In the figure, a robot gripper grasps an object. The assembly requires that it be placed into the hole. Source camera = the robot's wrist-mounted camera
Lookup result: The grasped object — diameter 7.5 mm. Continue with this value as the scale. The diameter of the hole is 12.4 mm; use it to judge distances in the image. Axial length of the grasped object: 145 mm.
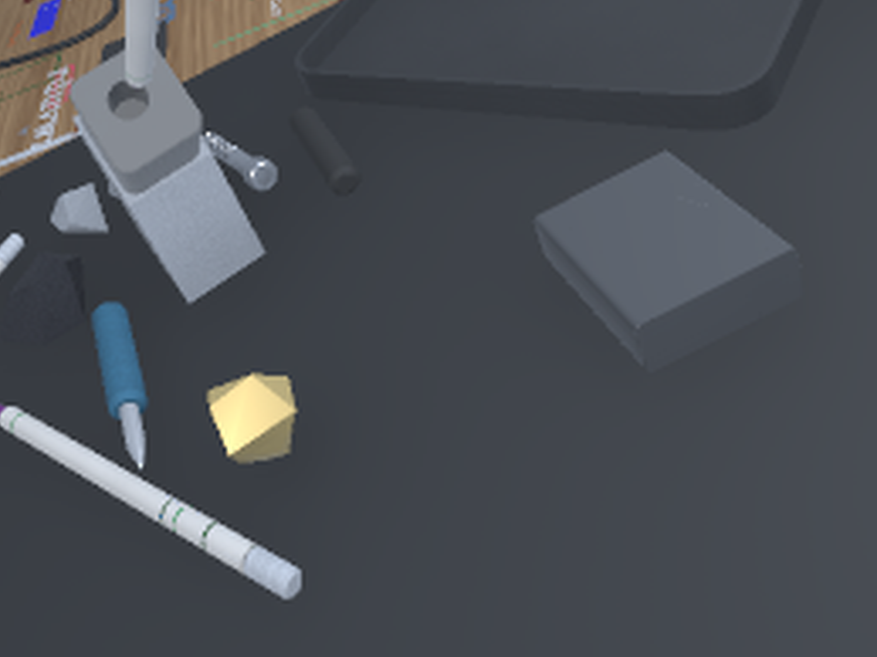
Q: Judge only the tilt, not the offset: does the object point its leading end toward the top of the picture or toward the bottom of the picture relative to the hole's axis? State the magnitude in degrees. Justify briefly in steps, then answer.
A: Leading end at (137, 88)
50 mm back along its center line: (140, 35)
If it were straight, that would be at (127, 34)
The difference has a component of 0.2 px toward the bottom of the picture
At about 4.0 px/mm, that's 0.2 / 4.0 = 0.0 mm
Its tail end leans asin(0.0 / 50) = 0° that way
So: 0°
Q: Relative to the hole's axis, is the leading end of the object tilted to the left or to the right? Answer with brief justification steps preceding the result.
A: Leading end at (137, 88)
50 mm back along its center line: (140, 35)
If it were straight, that would be at (127, 34)
The difference has a component of 13.1 px to the right
At about 4.21 px/mm, that's 13.1 / 4.21 = 3.1 mm
Its tail end leans asin(3.1 / 50) = 4° that way, so its leading end points to the left
So: left
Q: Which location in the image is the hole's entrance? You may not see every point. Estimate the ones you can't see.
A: (128, 99)
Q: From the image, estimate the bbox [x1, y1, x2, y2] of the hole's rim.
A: [107, 79, 149, 120]
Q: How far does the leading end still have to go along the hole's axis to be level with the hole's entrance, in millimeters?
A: Unclear when looking along the axis: probably 0 to 20 mm. A side view would help.
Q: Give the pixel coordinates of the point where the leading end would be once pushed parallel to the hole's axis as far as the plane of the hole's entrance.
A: (139, 94)
